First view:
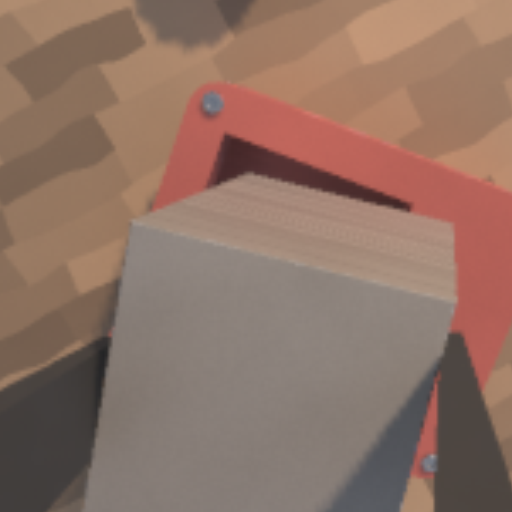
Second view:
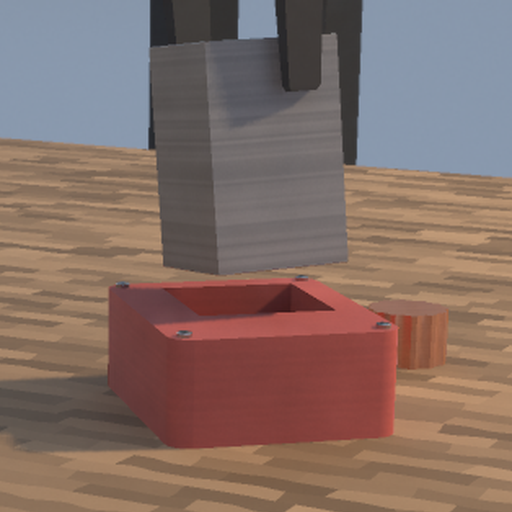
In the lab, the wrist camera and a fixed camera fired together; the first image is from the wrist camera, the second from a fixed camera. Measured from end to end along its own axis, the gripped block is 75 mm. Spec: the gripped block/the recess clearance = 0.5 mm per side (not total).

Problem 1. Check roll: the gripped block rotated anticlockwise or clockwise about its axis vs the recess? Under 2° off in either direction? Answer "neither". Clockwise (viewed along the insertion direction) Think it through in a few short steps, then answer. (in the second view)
Across its tip, its midline runs from [190, 271] to [316, 257]
Matched to the recess, that would run from [187, 270] to [319, 258]
So it's rolled about 8° anticlockwise
Answer: Anticlockwise
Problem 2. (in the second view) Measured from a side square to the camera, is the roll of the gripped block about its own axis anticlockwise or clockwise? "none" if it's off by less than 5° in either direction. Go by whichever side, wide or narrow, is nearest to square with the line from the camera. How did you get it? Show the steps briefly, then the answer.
Across its tip, its midline runs from [190, 271] to [316, 257]
Square to the camera, that would run from [184, 268] to [323, 260]
So it's rolled about 25° anticlockwise
Answer: Anticlockwise
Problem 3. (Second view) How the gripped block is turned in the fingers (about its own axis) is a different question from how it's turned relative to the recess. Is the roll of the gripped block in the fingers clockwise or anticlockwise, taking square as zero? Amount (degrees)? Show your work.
Across its tip, its midline runs from [190, 271] to [316, 257]
Square in the fingers, that would run from [200, 272] to [305, 257]
So it's rolled about 16° clockwise
Answer: Clockwise, 16°
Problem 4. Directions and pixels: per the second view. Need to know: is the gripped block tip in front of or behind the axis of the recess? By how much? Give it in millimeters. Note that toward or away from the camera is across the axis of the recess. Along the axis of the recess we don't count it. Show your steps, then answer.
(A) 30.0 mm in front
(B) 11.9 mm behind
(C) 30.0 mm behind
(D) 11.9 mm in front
Tip at [254, 264], recess at [247, 299]
Gap along the axis ≈ 14.4 mm
Pushed straight in, it lands at [253, 306]
Its miss has a component of 6.9 px toward the viewer
Scale that way ≈ 0.58 px/mm
Offset = 6.9 / 0.58 = 11.9 mm
Answer: D
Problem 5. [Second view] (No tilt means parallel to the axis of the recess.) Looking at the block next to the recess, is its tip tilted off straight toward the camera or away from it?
Its tip is tilted off toward the camera.
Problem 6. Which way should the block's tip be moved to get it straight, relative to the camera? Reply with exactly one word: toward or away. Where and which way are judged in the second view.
away
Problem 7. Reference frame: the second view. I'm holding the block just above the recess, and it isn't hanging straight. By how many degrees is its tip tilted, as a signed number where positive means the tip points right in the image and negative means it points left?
5°
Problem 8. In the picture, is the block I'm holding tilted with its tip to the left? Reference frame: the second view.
No
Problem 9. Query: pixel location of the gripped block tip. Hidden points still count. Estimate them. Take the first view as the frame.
[328, 296]
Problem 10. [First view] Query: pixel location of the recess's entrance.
[286, 260]
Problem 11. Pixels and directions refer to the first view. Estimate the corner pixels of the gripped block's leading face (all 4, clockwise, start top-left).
[249, 172], [453, 223], [403, 412], [211, 365]
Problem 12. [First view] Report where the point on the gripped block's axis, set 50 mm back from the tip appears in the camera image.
[290, 361]
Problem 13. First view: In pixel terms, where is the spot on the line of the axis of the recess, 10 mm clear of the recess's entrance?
[283, 268]
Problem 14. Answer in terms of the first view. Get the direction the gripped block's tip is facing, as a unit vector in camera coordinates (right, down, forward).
[0.05, -0.23, 0.97]
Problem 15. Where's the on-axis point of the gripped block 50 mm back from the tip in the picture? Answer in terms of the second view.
[245, 116]
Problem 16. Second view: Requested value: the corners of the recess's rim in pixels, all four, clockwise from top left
[162, 288], [291, 283], [336, 310], [199, 316]
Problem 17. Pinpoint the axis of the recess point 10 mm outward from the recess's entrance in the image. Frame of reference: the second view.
[248, 270]
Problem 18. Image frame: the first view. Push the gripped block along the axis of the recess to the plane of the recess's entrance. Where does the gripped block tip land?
[329, 283]
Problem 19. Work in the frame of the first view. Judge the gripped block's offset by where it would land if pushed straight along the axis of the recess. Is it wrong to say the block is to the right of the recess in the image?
No
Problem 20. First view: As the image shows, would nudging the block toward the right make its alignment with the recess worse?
Yes
